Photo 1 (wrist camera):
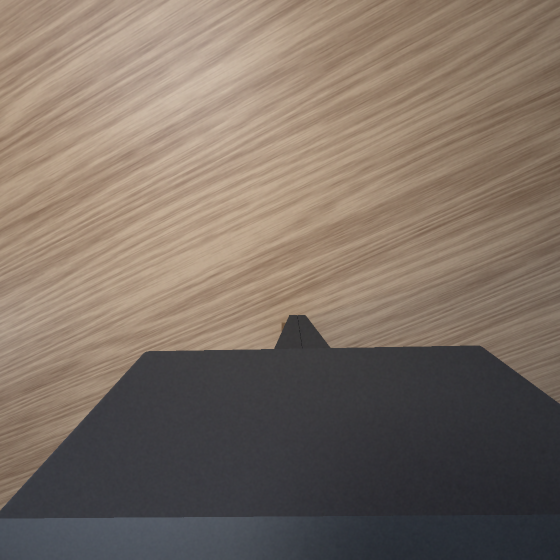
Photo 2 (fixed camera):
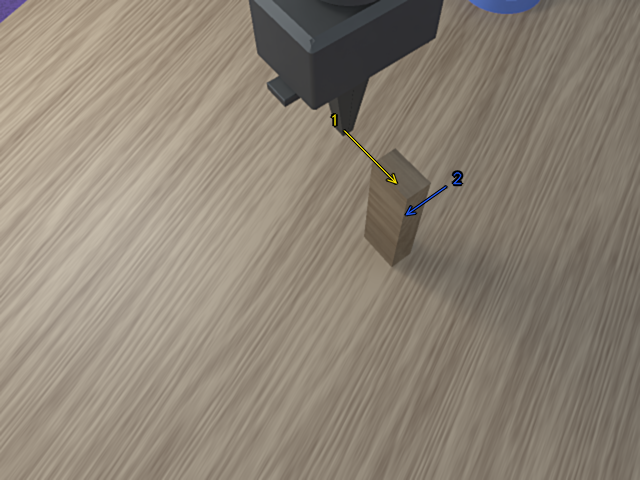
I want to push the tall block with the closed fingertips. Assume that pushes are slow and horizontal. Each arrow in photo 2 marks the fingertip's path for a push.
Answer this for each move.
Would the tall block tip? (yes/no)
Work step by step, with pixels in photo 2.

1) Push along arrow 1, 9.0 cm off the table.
Center of mass: [393, 213]
Path: [344, 130] to [396, 182]
The push is 9.0 cm up, and the edge of the base is 1.8 cm past the center of mass.
Tipping takes table friction over about 0.2, and most tables have more.
Answer: yes
